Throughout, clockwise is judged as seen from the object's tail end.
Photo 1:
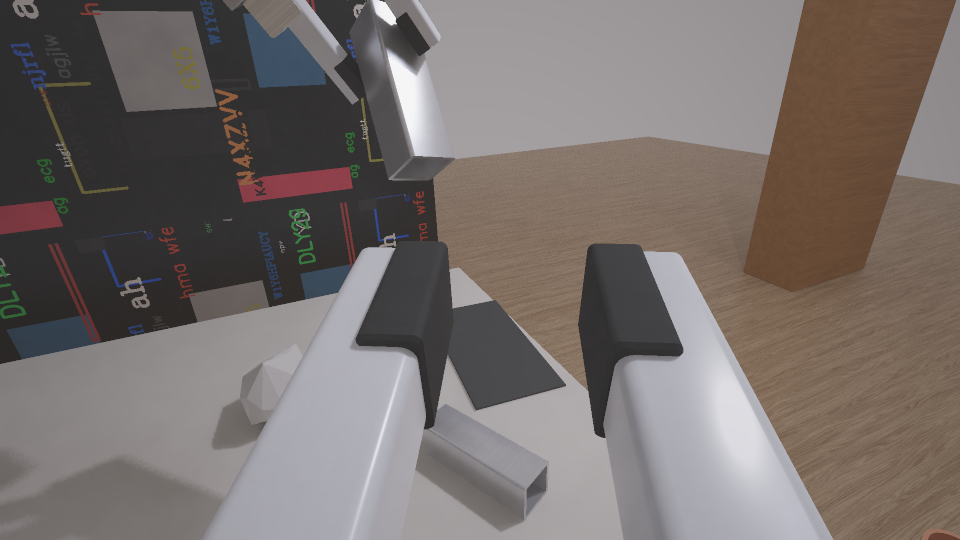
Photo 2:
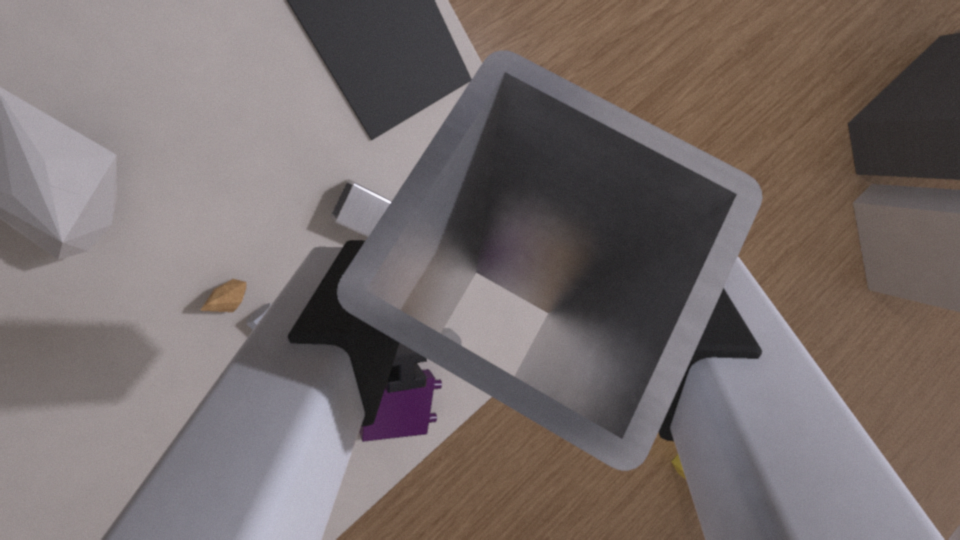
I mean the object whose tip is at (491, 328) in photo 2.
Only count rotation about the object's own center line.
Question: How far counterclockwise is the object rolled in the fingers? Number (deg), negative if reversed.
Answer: -28

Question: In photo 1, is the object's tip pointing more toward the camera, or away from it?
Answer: toward

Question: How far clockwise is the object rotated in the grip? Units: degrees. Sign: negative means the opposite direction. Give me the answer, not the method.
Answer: 28
